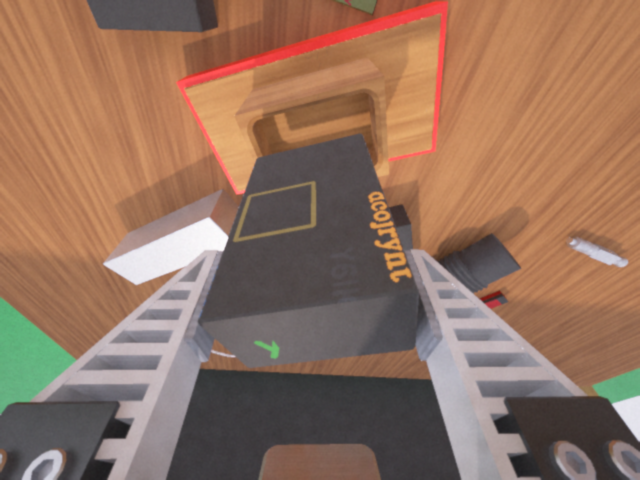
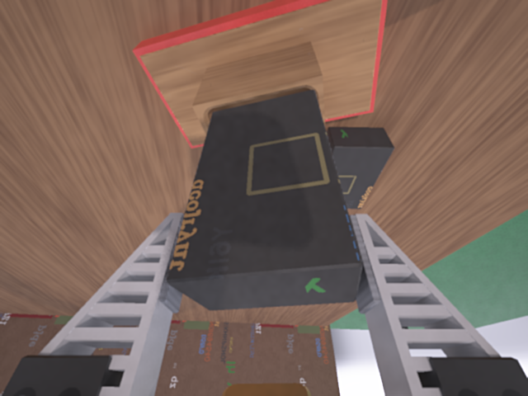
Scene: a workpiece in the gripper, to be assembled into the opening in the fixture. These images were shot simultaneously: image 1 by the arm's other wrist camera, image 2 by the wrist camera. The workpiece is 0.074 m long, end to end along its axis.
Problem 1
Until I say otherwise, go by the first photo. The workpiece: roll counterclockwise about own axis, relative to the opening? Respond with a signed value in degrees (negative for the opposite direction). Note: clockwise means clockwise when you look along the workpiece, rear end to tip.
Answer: 0

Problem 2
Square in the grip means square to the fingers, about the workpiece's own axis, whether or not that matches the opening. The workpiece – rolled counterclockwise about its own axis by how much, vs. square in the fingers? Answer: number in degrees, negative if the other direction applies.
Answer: +14

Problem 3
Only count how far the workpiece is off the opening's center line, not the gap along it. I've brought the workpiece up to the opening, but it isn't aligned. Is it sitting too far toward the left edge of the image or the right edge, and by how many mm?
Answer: The left edge, 1.5 mm

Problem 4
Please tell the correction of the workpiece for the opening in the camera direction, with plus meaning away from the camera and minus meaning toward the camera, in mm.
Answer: -7.9 mm
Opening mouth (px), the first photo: (318, 147)
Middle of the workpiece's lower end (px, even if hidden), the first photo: (314, 173)
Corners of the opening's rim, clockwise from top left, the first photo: (247, 123), (374, 91), (380, 168), (275, 191)
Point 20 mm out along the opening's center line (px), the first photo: (318, 169)
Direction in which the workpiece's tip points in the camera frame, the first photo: [-0.02, -0.69, 0.73]
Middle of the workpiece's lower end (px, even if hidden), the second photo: (267, 126)
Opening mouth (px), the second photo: (264, 130)
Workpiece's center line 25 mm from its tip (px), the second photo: (268, 164)
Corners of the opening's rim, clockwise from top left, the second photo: (203, 112), (313, 87), (318, 146), (228, 163)
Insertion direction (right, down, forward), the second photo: [0.00, -0.77, 0.64]
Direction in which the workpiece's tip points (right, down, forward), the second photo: [0.01, -0.77, 0.64]
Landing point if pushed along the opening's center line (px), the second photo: (267, 116)
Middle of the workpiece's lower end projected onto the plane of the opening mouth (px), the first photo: (314, 164)
